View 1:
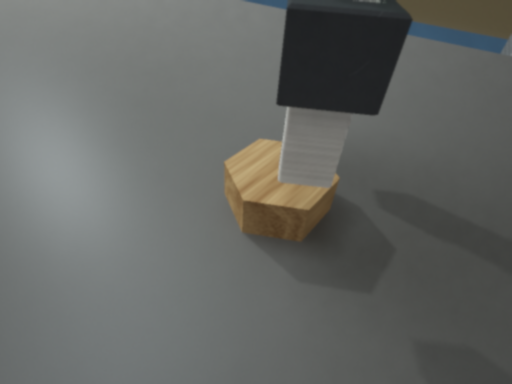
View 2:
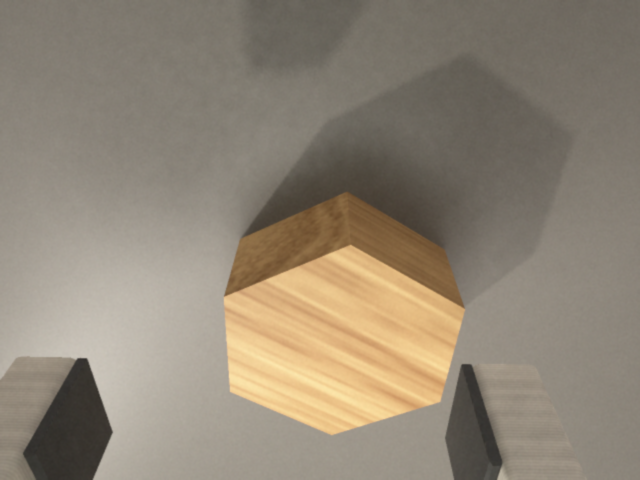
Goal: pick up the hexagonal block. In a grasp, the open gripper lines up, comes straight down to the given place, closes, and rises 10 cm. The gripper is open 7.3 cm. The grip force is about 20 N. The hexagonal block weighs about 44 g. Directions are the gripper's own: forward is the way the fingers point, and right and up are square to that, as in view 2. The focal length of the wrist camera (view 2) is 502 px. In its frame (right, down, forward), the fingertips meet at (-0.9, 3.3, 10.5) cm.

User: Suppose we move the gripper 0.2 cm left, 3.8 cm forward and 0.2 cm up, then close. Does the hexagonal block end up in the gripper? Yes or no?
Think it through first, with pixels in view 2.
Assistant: Open fingertips: (146, 278) and (416, 282)
Their height above the table: 1.0 cm
Way in: a finger hits the hexagonal block at (421, 353).
Answer: No

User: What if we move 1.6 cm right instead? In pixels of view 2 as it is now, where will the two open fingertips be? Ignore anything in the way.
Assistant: (179, 397) and (530, 403)

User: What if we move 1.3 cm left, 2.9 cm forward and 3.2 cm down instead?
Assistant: (121, 390) and (371, 394)

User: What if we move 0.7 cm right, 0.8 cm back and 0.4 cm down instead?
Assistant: (124, 441) and (489, 448)

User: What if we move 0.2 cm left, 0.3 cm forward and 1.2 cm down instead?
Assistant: (109, 420) and (432, 426)
